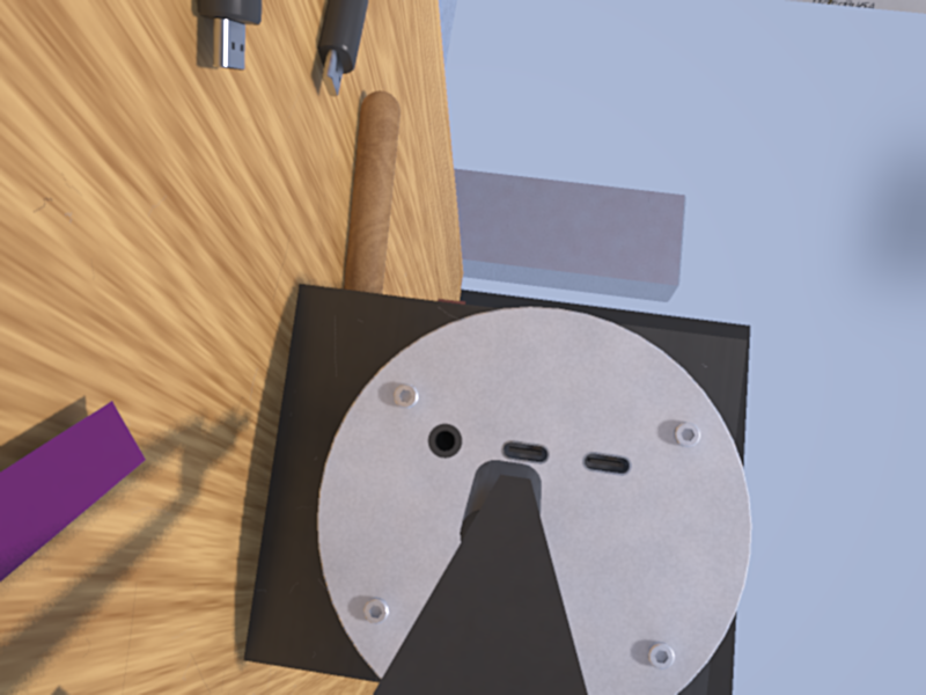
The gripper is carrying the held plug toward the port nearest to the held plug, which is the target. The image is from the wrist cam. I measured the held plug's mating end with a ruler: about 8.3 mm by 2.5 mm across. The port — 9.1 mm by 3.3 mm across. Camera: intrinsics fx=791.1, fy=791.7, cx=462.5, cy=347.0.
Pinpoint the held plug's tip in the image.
(509, 468)

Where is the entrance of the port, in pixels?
(525, 452)

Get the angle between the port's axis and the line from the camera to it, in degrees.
3.7

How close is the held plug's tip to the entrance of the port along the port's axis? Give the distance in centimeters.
Can't tell exactly when looking along the axis: probably 1.40 to 3.20 cm. A side view would help.

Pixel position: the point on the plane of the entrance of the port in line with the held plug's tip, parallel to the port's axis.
(510, 459)

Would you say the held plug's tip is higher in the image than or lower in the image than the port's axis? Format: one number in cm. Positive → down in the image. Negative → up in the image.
0.16

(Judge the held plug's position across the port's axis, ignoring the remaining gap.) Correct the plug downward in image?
No

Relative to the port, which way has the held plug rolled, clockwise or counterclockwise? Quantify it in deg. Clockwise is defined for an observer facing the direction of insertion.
0.0°

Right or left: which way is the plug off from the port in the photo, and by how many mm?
Left, 3.0 mm

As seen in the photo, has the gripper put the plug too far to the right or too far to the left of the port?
It has put it too far to the left.

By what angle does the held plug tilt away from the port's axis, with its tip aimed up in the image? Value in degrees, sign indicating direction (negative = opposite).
15.3

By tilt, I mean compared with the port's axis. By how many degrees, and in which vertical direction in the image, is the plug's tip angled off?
15.3° up

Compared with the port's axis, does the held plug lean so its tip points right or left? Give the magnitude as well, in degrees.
2.8° right
